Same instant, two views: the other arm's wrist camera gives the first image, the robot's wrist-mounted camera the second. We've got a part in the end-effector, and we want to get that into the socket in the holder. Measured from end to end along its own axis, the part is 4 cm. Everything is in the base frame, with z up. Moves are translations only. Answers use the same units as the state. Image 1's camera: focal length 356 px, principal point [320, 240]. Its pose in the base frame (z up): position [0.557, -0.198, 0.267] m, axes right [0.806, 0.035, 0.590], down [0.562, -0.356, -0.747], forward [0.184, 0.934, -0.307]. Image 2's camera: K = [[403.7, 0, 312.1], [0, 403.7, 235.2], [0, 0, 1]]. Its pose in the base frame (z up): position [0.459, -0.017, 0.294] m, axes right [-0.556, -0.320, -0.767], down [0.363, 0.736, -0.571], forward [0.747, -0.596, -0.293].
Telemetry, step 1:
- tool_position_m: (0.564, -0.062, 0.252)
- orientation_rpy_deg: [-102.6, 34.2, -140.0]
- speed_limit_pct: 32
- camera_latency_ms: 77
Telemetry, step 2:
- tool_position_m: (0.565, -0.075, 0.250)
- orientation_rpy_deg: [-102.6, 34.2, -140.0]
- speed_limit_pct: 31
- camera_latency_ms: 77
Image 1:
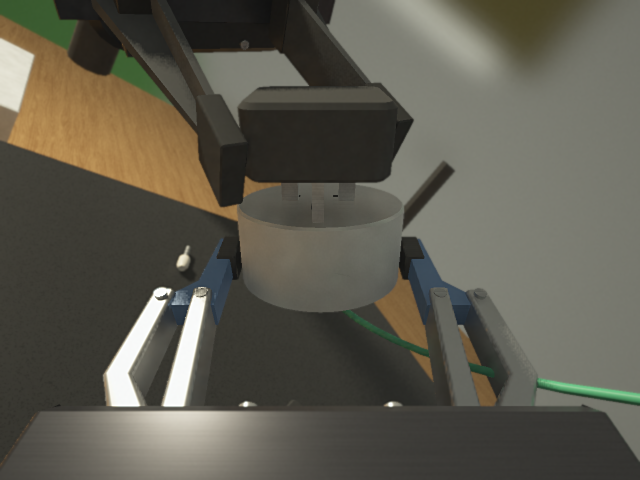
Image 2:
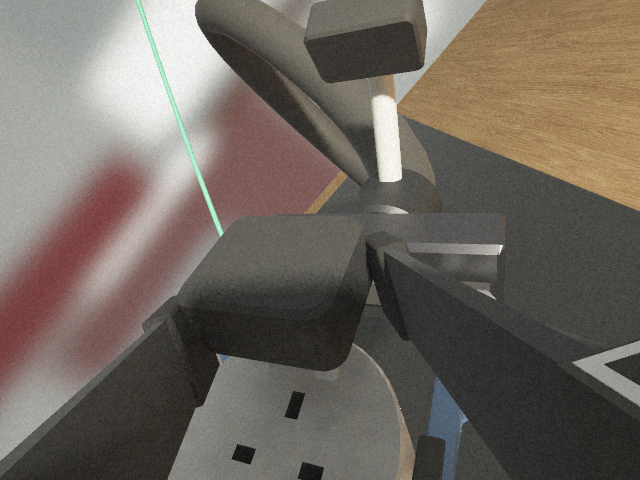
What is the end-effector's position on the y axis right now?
-0.075
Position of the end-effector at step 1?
(0.564, -0.062, 0.252)
